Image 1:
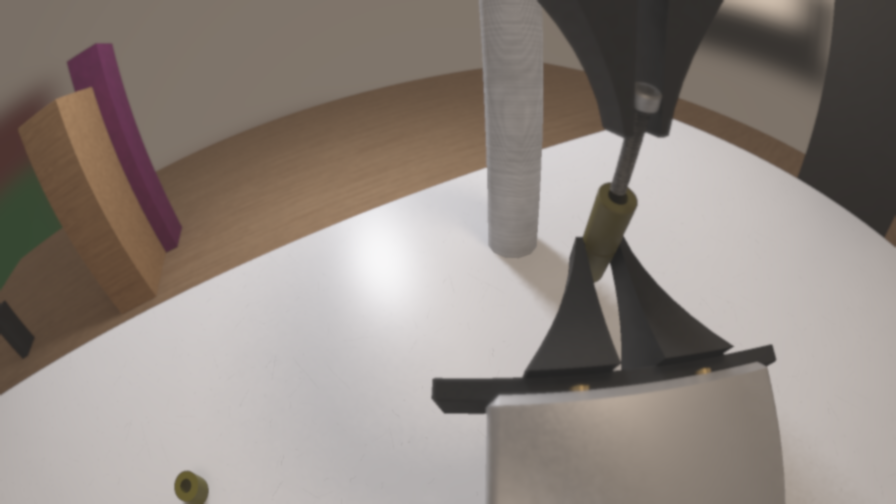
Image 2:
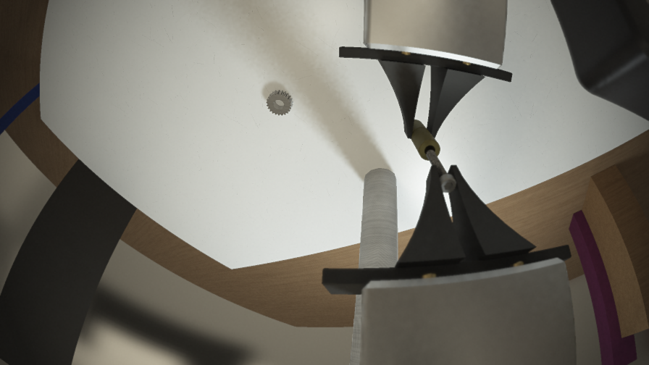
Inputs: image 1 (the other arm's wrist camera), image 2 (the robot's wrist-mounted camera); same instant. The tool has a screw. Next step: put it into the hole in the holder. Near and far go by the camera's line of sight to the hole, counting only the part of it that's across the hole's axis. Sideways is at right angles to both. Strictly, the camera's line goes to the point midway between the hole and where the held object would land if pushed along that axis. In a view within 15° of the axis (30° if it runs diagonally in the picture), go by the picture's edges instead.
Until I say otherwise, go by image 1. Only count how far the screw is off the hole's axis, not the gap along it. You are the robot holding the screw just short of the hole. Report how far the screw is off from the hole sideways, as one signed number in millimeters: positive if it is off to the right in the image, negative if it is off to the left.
-0.7 mm
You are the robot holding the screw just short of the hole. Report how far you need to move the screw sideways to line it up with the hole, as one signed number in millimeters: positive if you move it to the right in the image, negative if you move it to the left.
+0.7 mm
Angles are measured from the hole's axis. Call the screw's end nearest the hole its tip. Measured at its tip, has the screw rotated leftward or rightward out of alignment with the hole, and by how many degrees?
Rightward, 2°
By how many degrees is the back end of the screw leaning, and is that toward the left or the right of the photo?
2°, toward the left.
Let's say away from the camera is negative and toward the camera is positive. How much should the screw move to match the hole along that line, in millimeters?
+0.9 mm
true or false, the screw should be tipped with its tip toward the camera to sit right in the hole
false
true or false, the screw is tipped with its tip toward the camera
true
